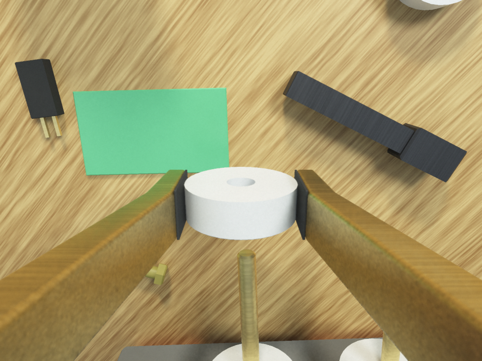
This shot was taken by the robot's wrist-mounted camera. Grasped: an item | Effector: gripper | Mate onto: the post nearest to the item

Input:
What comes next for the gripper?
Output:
Swing the item's rear end 2 degrees to the left, pivoting on its leading end. Move the item 1.2 mm to the right and 2.9 mm toward the viewer. Then guide it straight on.
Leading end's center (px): (240, 215)
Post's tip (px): (246, 252)
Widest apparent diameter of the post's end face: 15 px
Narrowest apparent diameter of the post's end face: 7 px
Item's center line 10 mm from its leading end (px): (240, 186)
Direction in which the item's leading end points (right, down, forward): [0.00, 0.95, 0.30]
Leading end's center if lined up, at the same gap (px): (244, 218)
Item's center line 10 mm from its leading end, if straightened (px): (239, 186)
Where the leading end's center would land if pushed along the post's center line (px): (242, 248)
